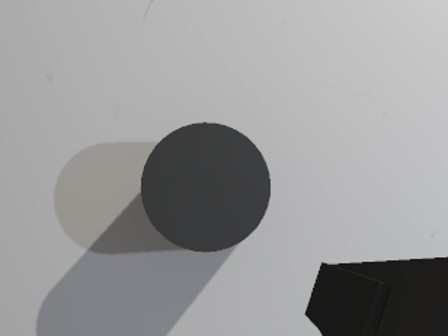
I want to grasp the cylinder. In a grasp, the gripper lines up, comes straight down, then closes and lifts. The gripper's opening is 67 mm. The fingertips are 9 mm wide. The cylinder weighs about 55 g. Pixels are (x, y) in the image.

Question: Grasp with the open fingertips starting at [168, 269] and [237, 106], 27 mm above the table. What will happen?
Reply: It's held firmly, and lifts cleanly.
